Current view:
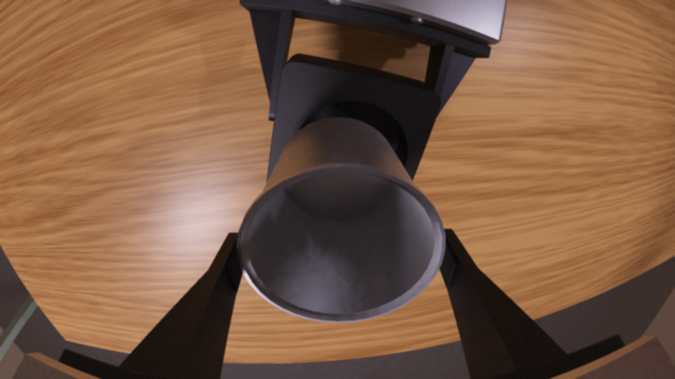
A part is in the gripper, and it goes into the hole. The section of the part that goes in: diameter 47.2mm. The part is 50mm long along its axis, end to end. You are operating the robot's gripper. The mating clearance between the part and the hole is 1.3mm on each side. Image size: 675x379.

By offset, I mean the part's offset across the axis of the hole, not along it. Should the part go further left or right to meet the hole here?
right
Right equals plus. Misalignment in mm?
-6 mm
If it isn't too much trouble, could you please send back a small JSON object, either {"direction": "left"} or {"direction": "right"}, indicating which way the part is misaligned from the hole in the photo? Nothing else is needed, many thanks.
{"direction": "left"}
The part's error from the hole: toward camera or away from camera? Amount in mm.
Away from camera, 2 mm.
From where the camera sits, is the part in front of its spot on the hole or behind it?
behind
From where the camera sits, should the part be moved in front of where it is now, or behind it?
in front
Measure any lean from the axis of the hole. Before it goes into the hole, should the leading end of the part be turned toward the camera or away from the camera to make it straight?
toward
